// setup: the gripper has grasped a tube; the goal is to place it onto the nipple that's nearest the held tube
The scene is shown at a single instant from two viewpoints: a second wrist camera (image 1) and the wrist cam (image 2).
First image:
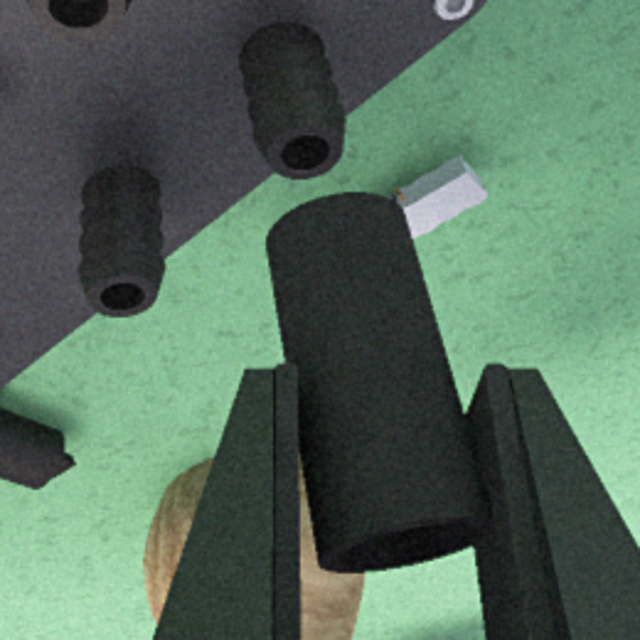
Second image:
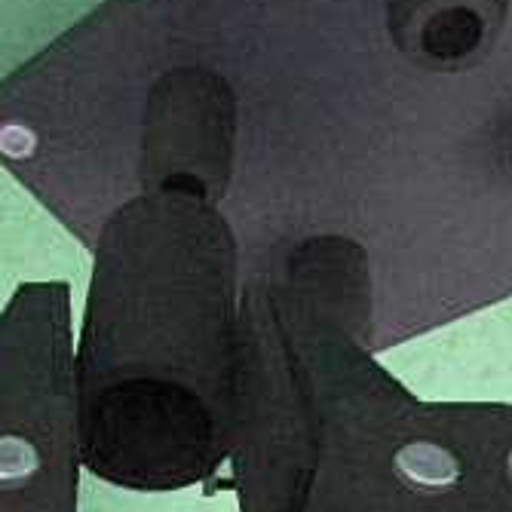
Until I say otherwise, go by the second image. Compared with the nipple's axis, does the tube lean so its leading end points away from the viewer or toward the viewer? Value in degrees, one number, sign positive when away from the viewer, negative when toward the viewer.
+9
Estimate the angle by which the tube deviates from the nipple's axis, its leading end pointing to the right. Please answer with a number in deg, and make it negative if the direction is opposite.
0
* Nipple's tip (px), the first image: (305, 152)
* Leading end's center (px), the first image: (335, 231)
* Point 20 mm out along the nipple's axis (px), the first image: (337, 283)
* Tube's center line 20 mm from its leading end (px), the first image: (375, 404)
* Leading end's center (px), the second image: (165, 252)
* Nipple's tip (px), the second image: (182, 192)
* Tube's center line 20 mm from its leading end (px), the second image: (155, 351)
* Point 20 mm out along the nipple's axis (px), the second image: (172, 298)
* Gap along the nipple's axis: 12.6 mm
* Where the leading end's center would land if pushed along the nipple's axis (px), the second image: (172, 188)
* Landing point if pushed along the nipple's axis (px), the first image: (315, 154)
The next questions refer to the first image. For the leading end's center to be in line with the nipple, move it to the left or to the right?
Left
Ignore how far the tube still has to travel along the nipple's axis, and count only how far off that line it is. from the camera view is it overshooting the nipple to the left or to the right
to the right
